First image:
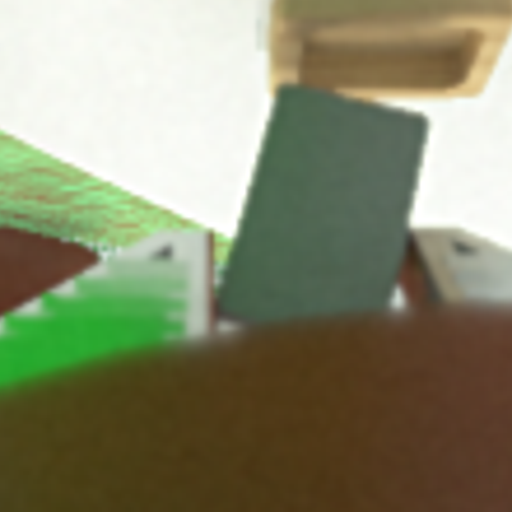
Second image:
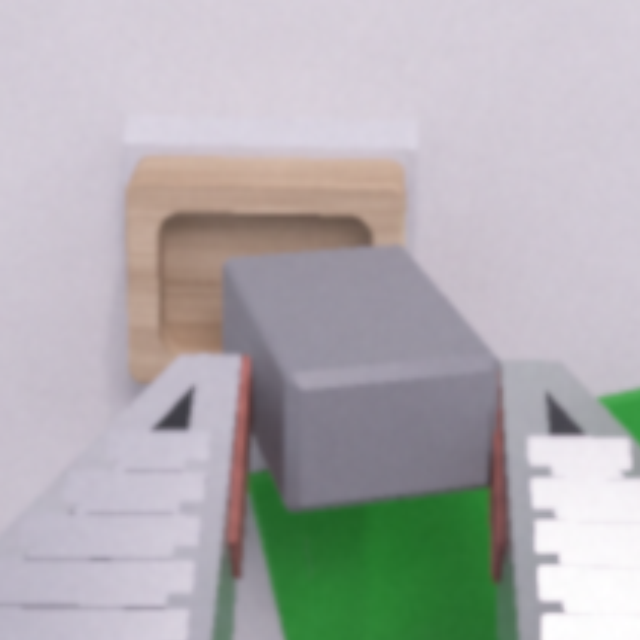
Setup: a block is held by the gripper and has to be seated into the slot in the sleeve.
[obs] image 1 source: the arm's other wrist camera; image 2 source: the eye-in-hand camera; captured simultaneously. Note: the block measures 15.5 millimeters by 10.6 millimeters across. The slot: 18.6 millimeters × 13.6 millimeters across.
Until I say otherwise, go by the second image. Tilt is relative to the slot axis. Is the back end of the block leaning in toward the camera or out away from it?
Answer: toward
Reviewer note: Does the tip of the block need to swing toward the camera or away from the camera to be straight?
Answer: The tip needs to swing 3° toward the camera.
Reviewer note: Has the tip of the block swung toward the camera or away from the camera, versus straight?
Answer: The tip has swung 3° away from the camera.
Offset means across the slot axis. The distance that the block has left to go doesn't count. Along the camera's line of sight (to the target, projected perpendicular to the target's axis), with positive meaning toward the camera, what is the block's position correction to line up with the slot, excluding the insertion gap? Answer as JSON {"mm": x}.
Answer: {"mm": -1.2}
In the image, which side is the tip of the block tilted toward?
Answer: Left
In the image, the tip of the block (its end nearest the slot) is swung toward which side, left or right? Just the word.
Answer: left
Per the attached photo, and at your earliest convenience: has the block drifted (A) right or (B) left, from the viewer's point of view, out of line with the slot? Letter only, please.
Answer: A
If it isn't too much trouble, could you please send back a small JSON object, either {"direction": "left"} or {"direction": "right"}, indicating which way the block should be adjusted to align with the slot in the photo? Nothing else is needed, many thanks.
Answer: {"direction": "left"}
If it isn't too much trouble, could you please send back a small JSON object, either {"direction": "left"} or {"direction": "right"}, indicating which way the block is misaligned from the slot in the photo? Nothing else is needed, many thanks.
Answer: {"direction": "right"}
